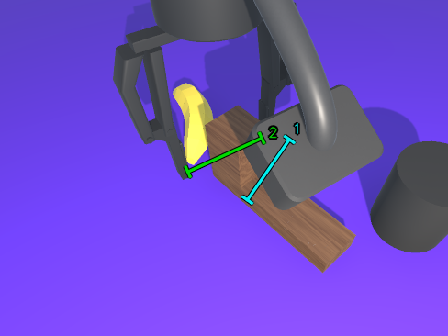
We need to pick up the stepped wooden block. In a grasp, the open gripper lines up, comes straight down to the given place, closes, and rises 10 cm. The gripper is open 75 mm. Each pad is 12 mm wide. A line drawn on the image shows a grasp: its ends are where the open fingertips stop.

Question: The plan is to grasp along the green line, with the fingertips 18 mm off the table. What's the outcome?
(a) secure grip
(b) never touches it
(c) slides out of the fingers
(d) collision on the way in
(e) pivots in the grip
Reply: a
